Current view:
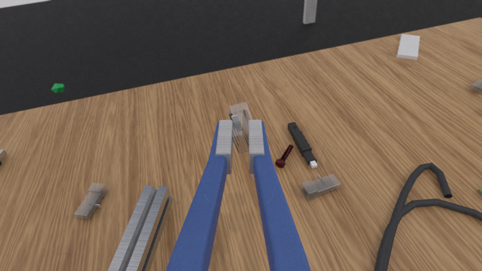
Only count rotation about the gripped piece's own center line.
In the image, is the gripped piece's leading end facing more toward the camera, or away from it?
Away

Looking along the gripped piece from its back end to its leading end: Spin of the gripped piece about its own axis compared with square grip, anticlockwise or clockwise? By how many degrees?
Anticlockwise, 17 degrees

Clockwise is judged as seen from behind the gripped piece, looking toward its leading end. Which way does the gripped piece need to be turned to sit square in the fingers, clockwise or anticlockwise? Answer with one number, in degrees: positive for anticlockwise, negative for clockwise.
-17

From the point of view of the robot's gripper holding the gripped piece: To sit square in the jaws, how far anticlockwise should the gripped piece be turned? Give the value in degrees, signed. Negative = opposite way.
-17

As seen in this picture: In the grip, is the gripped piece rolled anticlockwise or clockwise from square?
Anticlockwise
